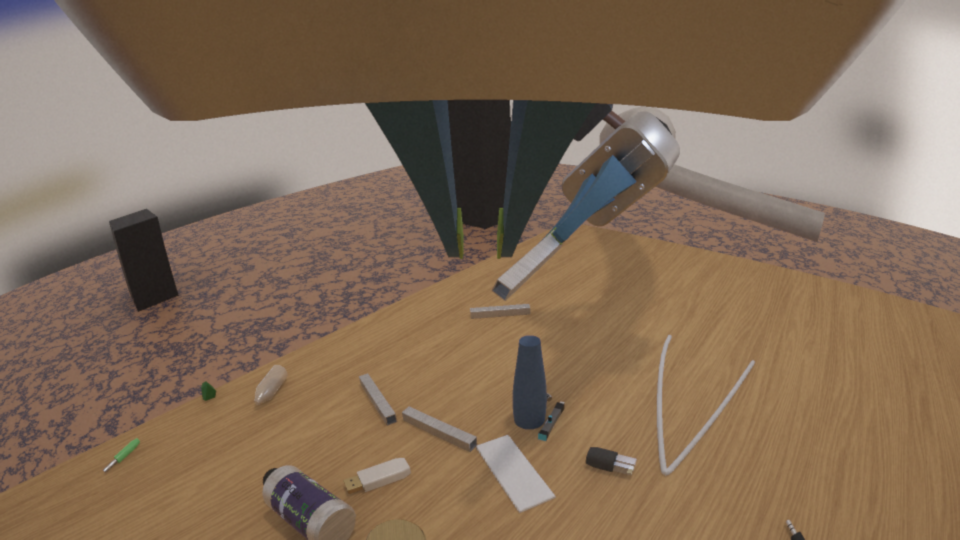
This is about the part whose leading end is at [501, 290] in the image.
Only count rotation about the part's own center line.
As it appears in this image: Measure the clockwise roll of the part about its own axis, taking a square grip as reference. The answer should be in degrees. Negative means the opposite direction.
-17
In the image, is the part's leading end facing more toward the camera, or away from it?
Toward
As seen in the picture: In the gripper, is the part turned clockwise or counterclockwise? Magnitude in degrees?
Counterclockwise, 17 degrees
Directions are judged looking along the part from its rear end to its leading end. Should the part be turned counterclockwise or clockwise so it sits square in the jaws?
Counterclockwise
